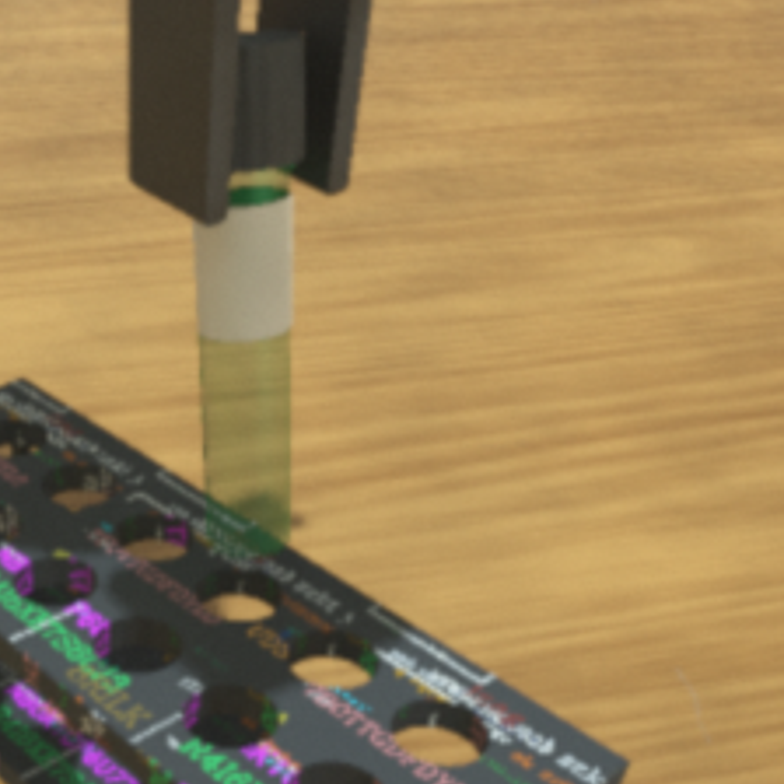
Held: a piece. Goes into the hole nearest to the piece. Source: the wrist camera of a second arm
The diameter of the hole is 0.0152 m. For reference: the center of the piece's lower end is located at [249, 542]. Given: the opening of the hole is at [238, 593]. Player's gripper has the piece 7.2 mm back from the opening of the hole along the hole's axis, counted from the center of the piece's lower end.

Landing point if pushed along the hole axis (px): [245, 578]
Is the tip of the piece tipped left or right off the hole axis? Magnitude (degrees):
Right, 6.0°
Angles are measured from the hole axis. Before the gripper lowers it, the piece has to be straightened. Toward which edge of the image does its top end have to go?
Right
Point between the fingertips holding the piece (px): [237, 191]
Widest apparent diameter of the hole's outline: 87 px
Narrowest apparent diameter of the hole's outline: 52 px
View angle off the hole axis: 54.4°
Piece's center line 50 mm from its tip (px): [242, 221]
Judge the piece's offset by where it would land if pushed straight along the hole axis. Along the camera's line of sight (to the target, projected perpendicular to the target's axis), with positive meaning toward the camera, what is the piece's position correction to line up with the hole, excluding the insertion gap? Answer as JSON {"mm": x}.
{"mm": 4.6}
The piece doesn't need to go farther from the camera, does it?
No, it doesn't.
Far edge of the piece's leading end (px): [251, 526]
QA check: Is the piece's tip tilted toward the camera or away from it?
The tip is tilted 7.5° toward the camera.
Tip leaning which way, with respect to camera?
Toward the camera.
